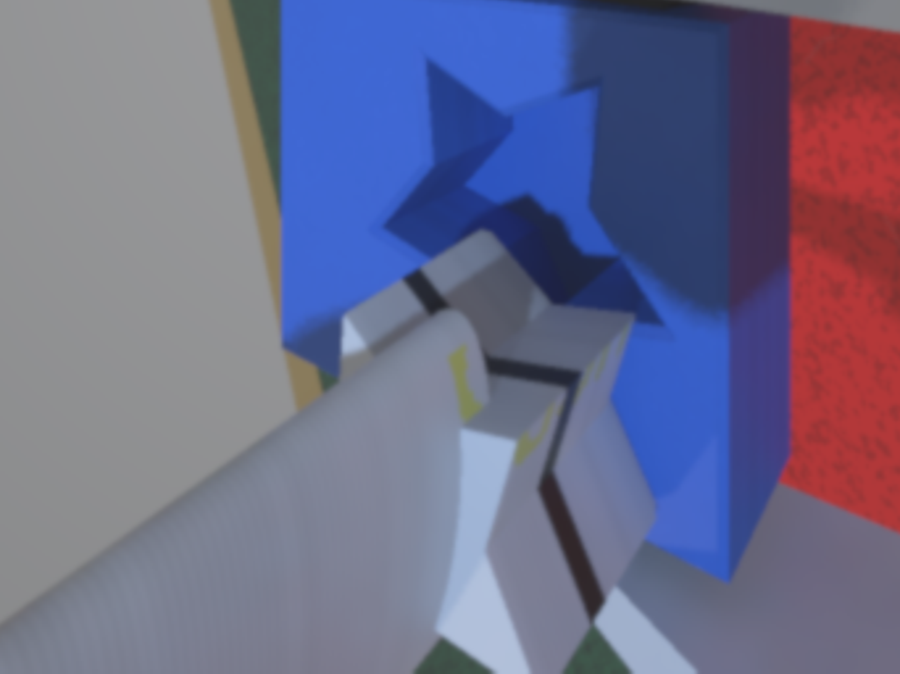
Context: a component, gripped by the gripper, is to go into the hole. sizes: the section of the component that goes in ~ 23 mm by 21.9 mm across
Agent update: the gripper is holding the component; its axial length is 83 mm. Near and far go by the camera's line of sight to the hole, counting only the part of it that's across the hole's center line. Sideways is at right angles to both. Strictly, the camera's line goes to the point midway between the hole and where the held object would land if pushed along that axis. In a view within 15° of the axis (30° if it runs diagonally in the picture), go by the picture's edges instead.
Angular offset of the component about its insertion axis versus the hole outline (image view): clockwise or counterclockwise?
clockwise
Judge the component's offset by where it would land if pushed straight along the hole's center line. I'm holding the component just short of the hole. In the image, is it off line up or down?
down
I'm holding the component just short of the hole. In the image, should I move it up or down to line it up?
up
